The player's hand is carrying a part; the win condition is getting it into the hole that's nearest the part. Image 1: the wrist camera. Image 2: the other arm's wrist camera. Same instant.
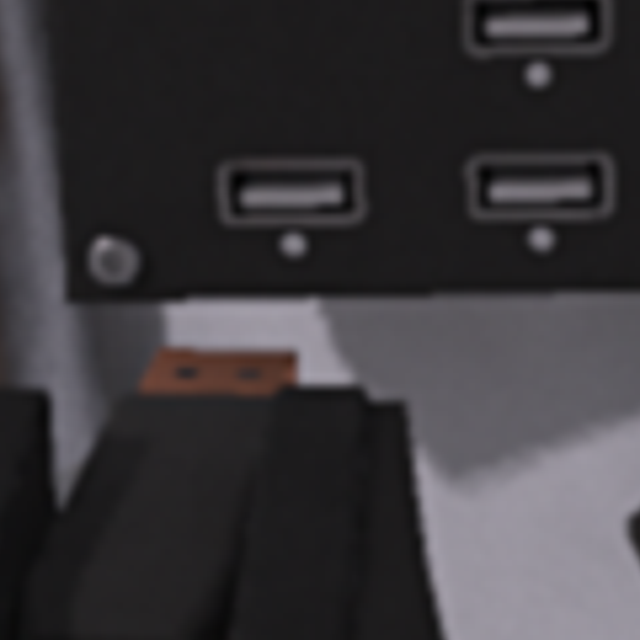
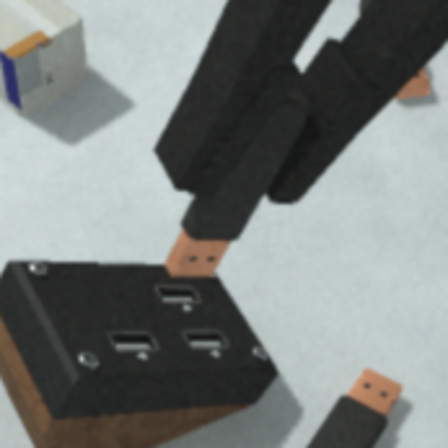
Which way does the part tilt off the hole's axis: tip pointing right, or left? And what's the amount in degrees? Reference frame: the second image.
Right, 3 degrees
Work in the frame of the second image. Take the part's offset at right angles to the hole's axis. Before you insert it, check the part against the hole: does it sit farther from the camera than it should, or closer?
Closer
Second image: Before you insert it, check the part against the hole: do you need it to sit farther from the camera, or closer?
Farther
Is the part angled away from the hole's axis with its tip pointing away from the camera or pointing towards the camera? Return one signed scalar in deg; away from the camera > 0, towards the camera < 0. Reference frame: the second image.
1
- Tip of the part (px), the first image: (229, 372)
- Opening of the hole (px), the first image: (291, 192)
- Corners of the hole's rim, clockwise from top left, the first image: (226, 169), (354, 166), (356, 214), (228, 217)
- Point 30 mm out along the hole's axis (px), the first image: (264, 313)
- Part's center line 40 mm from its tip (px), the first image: (135, 600)
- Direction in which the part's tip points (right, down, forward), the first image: [0.06, -0.17, 0.98]
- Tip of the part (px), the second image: (188, 269)
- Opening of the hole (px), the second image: (133, 341)
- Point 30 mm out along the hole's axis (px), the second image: (187, 256)
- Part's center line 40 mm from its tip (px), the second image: (263, 133)
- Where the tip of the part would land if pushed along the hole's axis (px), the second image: (131, 356)
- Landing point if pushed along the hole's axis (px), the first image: (261, 241)
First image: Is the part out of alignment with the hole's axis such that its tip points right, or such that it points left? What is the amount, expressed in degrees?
Right, 4 degrees
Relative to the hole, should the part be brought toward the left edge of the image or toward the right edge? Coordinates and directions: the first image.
It should be brought toward the right edge.
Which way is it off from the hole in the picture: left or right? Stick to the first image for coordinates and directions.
Left
